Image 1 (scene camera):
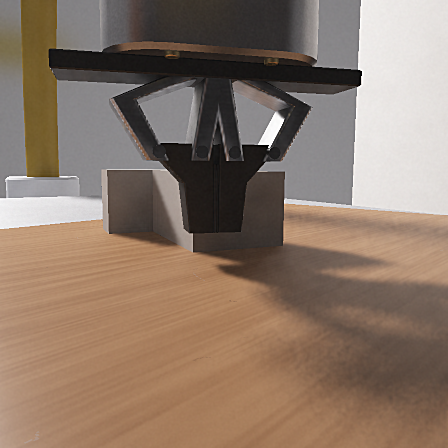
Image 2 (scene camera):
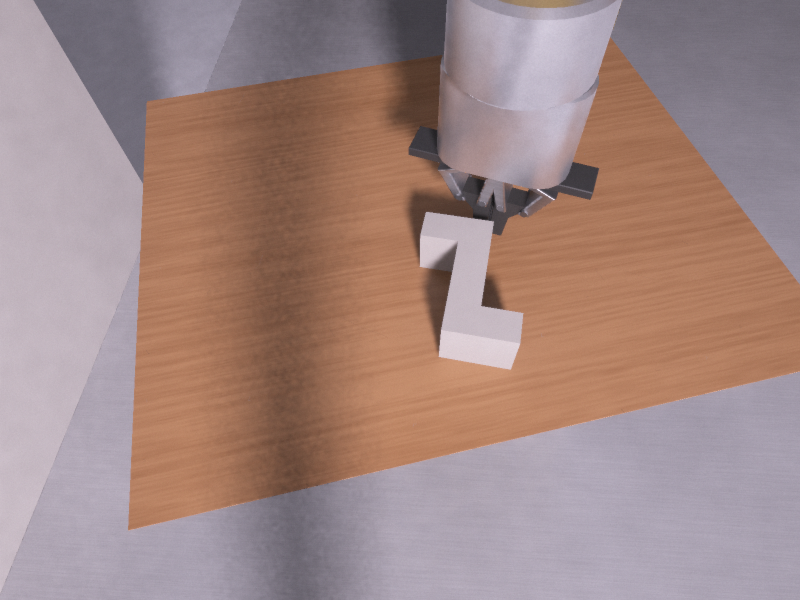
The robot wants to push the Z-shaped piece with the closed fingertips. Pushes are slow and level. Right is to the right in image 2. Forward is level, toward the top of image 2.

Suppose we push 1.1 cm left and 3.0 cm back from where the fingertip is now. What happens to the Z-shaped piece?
It slides along with almost no turn.
